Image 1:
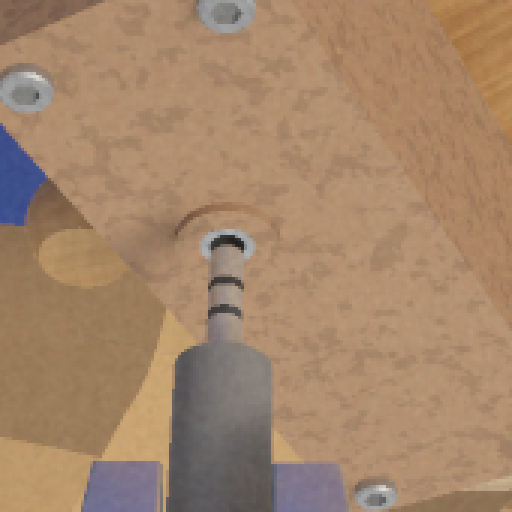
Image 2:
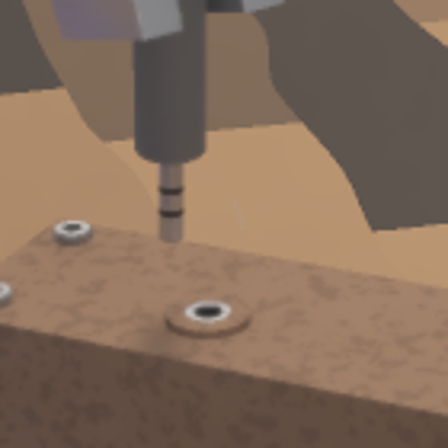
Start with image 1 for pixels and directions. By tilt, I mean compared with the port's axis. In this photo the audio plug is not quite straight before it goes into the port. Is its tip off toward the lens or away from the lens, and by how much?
Toward the lens, 5°
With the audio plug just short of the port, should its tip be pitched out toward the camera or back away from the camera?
Back away from the camera
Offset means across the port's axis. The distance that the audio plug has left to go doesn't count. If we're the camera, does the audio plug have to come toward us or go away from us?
away from us
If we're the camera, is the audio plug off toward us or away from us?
toward us
